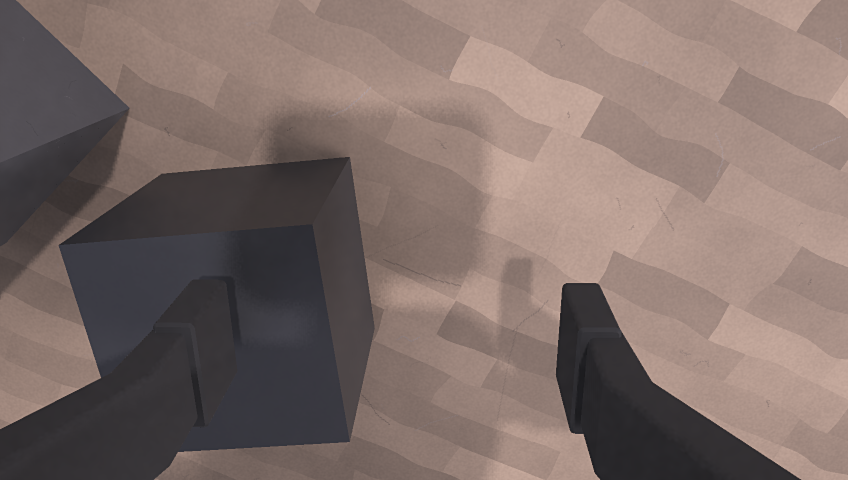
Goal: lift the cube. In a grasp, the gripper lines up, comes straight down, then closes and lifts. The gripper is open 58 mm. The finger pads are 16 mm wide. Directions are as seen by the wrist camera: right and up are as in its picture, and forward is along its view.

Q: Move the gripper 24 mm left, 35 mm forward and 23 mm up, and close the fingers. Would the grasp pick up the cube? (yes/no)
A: no

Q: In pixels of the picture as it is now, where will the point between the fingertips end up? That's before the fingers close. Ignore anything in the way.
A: [294, 209]

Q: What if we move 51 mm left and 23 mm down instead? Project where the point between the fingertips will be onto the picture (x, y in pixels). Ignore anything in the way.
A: [106, 457]

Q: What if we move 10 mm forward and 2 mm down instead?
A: [397, 335]

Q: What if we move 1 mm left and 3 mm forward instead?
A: [392, 327]

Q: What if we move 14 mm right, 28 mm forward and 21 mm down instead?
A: [464, 407]

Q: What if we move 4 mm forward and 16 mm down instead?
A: [395, 414]
